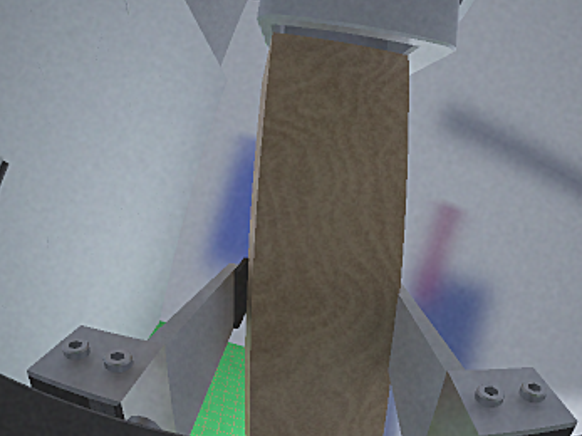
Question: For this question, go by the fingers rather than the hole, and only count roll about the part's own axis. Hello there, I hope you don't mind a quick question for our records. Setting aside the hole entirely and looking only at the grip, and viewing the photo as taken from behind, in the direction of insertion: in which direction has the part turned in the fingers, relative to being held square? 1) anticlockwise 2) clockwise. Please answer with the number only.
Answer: 2

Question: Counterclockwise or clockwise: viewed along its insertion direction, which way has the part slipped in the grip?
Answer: It has slipped clockwise in the grip.

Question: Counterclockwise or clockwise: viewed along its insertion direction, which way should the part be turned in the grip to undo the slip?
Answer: It should be turned counterclockwise in the grip.

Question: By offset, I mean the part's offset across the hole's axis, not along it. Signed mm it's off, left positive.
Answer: 3 mm

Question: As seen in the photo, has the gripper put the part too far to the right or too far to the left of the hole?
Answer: It has put it too far to the left.

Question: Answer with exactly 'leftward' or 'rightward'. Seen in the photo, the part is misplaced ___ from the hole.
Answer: leftward

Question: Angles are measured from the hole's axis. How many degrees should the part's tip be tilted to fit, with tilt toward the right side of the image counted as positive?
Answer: 3.4°

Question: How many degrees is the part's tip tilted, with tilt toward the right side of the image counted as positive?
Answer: -3.4°

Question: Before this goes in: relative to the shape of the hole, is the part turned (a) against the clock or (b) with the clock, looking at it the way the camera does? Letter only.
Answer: b

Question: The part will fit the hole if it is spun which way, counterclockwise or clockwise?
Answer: counterclockwise

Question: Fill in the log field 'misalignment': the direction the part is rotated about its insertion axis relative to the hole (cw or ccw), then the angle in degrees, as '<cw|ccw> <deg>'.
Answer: cw 8.2

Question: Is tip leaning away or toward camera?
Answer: away

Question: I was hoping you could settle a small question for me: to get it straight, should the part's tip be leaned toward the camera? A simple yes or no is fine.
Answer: Yes
